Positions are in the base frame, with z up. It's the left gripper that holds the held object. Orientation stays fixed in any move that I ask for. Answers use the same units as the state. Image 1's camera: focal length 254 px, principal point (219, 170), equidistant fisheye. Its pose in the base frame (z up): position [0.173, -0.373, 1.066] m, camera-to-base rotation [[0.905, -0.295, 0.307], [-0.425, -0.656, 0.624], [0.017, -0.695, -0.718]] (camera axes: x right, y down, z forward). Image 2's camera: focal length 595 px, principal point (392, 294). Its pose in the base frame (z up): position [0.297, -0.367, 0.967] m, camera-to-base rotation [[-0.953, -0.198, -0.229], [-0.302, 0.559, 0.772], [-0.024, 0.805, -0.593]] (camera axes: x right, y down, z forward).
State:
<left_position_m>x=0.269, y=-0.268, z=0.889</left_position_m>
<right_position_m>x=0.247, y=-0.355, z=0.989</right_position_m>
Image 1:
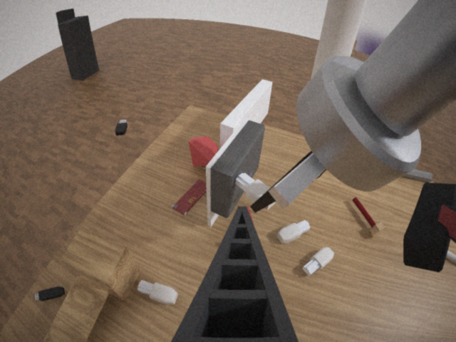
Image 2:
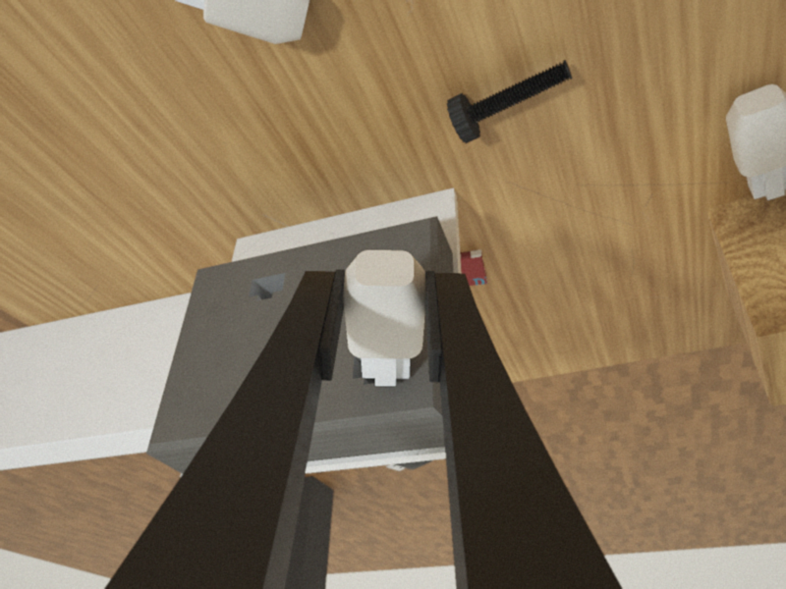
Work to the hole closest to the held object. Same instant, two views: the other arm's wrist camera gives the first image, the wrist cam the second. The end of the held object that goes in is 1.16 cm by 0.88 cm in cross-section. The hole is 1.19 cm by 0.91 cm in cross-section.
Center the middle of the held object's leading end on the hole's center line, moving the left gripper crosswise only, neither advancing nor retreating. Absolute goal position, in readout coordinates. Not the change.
x=0.273, y=-0.265, z=0.886
